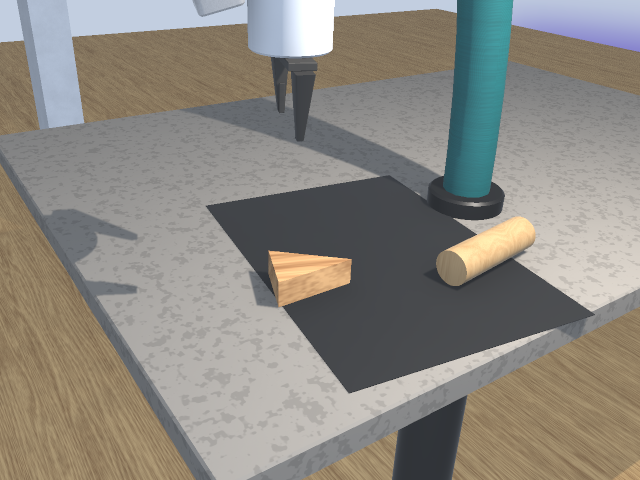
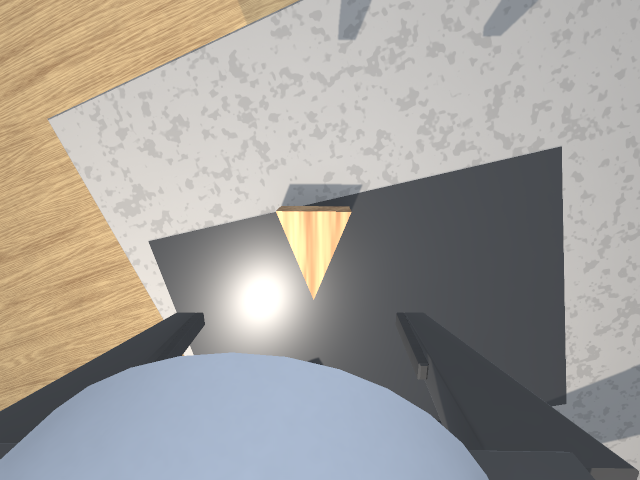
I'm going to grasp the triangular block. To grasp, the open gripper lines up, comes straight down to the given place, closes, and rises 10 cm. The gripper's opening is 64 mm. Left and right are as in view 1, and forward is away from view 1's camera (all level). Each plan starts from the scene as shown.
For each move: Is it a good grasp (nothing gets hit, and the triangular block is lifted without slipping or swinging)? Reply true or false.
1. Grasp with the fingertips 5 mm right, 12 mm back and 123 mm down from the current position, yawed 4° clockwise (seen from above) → false
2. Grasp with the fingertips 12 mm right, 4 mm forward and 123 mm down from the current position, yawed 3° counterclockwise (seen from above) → false
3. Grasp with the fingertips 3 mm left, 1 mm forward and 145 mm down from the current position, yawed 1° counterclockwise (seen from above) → true
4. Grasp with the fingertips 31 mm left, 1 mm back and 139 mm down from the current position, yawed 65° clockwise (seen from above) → false
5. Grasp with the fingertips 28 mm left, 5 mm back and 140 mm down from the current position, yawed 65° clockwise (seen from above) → false
